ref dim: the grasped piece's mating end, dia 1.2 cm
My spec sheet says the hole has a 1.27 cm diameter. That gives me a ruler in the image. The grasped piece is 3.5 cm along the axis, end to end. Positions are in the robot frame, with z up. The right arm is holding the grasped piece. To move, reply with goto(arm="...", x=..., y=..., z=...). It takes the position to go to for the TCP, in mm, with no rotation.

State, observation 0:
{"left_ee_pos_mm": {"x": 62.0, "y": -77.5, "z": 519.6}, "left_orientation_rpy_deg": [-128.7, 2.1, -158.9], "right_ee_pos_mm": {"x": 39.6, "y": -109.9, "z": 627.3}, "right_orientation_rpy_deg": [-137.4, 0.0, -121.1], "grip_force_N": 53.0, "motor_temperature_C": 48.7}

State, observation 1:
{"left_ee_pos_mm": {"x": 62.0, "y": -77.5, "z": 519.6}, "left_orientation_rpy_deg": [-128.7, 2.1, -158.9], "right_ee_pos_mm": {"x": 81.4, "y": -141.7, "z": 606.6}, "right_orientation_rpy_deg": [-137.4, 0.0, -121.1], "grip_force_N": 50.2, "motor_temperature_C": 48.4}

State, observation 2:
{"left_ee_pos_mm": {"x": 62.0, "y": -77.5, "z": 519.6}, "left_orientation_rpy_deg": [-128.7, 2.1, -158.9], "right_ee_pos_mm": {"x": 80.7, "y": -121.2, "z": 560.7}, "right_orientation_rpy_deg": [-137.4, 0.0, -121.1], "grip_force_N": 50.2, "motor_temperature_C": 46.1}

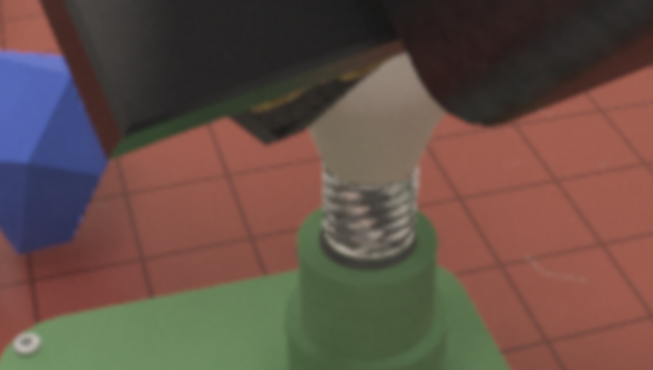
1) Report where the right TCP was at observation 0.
{"x": 39.6, "y": -109.9, "z": 627.3}
